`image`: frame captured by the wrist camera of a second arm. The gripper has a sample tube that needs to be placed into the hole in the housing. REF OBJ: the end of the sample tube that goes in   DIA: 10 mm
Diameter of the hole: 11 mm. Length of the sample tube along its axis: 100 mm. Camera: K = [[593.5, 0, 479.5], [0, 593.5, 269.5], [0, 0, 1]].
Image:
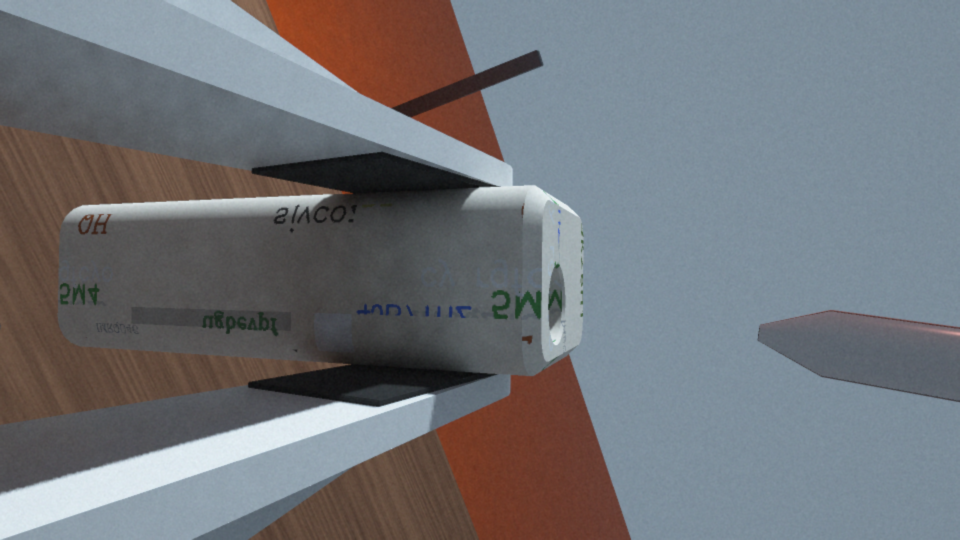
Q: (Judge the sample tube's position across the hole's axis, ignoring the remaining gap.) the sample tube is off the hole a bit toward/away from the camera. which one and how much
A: away, 15 mm
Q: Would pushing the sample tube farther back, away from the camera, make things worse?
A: Yes
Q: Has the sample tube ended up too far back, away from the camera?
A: Yes
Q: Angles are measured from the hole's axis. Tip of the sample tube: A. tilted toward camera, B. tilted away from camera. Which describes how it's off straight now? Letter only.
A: B
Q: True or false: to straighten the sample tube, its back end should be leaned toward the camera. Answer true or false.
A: false
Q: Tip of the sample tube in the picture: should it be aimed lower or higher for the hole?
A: lower
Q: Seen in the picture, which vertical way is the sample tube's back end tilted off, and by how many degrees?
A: Down, 7.6°
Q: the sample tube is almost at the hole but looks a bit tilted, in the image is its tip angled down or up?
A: its tip is angled up.
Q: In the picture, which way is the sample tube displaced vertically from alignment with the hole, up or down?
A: Down
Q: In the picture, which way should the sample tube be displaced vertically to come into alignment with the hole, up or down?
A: Up
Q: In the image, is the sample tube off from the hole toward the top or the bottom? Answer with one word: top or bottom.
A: bottom
